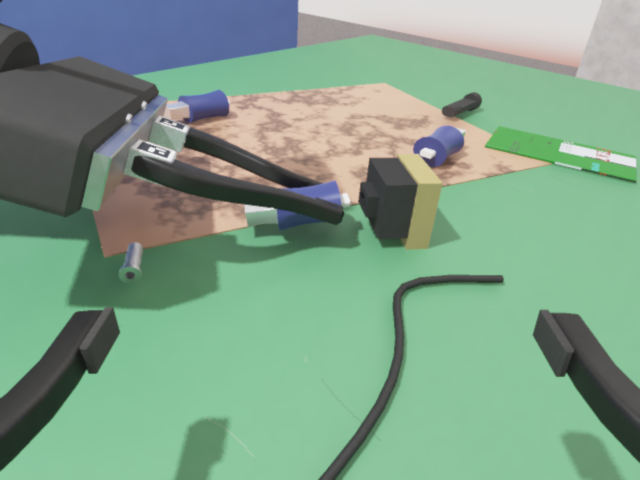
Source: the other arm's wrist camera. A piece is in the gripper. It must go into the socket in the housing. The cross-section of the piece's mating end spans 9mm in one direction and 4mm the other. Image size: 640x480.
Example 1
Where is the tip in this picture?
(348, 200)
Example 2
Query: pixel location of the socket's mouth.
(363, 199)
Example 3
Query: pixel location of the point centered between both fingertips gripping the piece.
(335, 204)
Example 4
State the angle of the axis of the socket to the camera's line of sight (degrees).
74.6°
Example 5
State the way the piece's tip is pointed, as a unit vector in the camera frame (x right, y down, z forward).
[0.99, -0.14, 0.10]
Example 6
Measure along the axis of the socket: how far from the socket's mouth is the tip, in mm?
6 mm
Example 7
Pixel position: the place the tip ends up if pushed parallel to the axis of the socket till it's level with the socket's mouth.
(360, 199)
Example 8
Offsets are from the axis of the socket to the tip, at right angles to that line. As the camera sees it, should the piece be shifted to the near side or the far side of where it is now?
the near side
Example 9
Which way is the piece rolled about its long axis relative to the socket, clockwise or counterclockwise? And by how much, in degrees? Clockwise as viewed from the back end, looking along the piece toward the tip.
clockwise, 3.4°
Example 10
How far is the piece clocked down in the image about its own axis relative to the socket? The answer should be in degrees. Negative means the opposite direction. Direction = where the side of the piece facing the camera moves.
3.4
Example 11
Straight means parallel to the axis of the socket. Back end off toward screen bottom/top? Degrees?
Toward screen bottom, 5.8°
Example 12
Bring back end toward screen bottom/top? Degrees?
Toward screen top, 5.8°
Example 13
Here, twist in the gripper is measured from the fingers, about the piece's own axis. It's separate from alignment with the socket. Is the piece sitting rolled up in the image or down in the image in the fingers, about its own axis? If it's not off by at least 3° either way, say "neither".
down
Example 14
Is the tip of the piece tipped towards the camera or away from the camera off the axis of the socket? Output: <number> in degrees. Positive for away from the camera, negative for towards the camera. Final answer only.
-3.8
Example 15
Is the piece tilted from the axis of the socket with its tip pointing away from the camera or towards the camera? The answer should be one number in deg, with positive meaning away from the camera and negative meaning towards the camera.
-3.8
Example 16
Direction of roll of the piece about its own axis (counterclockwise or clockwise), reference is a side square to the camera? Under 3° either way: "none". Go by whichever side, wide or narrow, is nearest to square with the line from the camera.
clockwise
